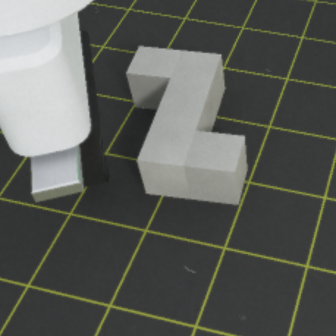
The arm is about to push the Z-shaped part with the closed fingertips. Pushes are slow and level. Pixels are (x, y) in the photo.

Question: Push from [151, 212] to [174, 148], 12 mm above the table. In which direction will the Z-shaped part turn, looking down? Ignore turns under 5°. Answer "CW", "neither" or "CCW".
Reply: neither
